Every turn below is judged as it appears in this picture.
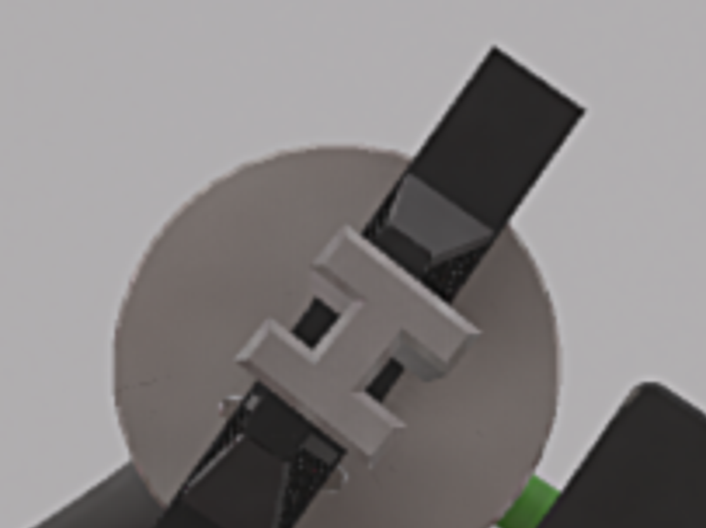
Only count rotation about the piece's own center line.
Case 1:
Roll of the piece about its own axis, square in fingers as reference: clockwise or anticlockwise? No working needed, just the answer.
Clockwise
